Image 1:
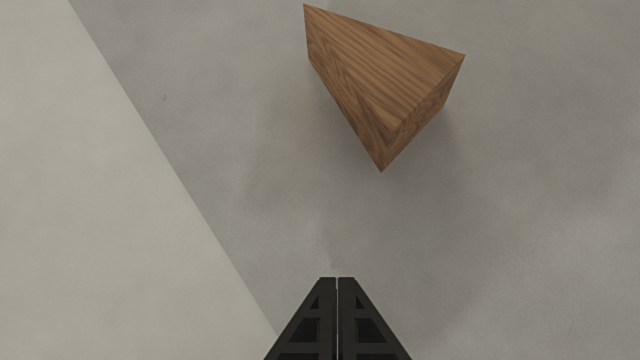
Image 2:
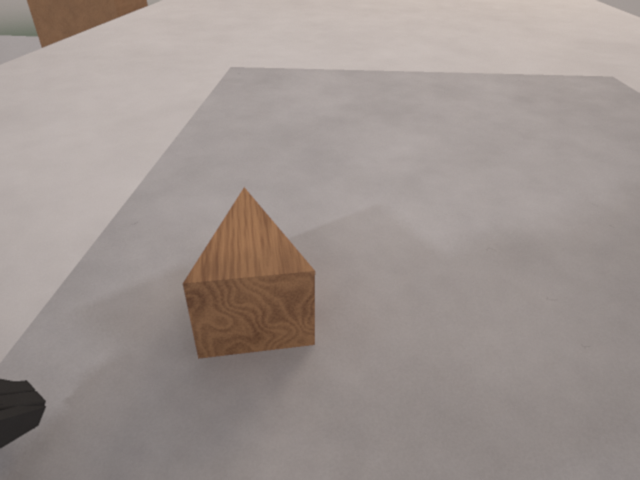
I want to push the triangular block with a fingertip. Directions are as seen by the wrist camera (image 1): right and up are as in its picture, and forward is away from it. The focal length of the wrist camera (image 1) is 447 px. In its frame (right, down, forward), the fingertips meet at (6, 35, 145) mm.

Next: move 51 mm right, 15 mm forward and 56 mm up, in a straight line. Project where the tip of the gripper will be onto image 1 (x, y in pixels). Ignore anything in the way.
(478, 120)

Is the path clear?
Yes
